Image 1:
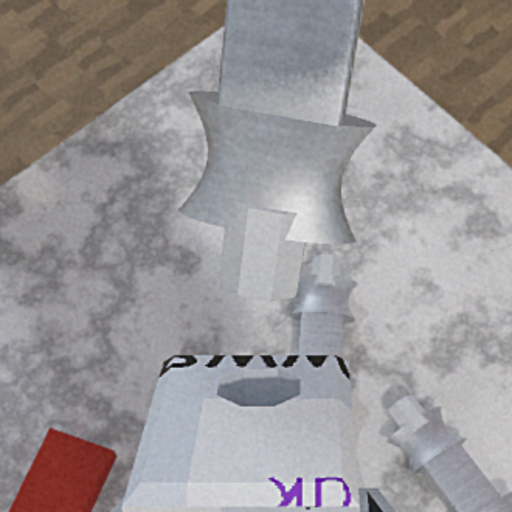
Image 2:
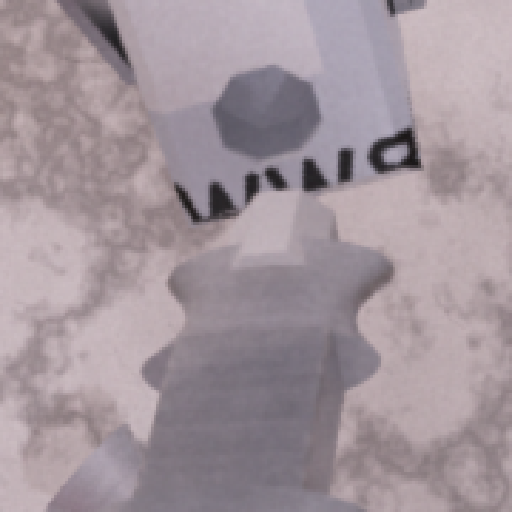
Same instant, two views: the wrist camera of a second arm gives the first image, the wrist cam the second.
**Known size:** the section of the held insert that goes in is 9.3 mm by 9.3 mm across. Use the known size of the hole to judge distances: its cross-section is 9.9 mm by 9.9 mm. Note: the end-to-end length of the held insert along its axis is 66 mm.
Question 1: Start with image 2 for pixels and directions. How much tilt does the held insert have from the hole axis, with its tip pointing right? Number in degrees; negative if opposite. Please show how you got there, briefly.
Tip at (288, 230)
30 mm back along its center line: (245, 437)
If it were straight, that would be at (298, 425)
The difference has a component of 53.7 px left
At about 12.33 px/mm, that's 53.7 / 12.33 = 4.4 mm
Its rear end leans asin(4.4 / 30) = 8° that way, so its tip points right
So: 8

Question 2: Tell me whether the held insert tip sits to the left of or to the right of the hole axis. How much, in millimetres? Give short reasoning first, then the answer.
Tip at (288, 230), hole at (267, 116)
Gap along the axis ≈ 10.2 mm
Pushed straight in, it lands at (286, 175)
Its miss has a component of 16.4 px right
Scale that way ≈ 10.41 px/mm
Offset = 16.4 / 10.41 = 1.6 mm
So: Right, 1.6 mm

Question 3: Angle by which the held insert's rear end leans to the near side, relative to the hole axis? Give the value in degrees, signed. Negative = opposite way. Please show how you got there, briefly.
If it were straight, the held insert would be seen about 31° from end-on
It's seen about 34° from end-on
Its rear end leans 34 - 31 = 3° to the far side, so its tip points to the near side
So: -3

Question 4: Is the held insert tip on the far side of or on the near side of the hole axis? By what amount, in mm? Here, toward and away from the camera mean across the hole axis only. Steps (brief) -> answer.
Image 2: tip at (288, 230), hole at (267, 116)
Image 1: tip at (259, 285), hole at (259, 386)
Let g be the gap along the axis, d the offset away from image 2's camera, and s the offset to the right in image 2
s ≈ 1.6 mm
In image 2 it looks 10.4 mm out along the axis: 0.47 g + 0.88 d - 0.01 s = 10.4
In image 1 it looks 12.1 mm out along the axis: 0.89 g + 0.43 d + 0.13 s = 12.1
Solving: g = 10.3 mm, d = 6.3 mm
So: Far side, 6.3 mm

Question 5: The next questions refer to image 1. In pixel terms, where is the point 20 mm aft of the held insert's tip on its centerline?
(281, 115)

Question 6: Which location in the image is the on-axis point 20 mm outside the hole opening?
(254, 223)

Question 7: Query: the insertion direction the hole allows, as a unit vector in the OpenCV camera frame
[0.00, 0.86, 0.52]

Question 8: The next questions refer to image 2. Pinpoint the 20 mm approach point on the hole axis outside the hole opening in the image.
(271, 226)

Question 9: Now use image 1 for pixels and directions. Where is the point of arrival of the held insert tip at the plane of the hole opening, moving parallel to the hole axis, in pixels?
(261, 363)

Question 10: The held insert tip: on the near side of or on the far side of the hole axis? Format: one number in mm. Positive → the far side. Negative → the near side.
6.6

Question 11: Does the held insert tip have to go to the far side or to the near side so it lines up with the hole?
Near side
